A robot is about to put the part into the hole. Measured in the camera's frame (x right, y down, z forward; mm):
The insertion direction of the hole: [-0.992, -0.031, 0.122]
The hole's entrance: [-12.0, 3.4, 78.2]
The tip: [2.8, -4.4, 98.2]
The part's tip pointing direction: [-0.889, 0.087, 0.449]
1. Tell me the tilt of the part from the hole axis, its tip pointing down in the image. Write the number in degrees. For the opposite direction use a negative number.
7
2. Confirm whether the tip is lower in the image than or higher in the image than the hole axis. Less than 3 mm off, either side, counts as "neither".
Higher
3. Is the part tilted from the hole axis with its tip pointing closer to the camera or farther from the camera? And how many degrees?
Farther, 20°
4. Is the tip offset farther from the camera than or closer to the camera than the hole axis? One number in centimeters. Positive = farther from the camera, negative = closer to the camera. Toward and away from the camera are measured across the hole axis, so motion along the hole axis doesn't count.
2.17
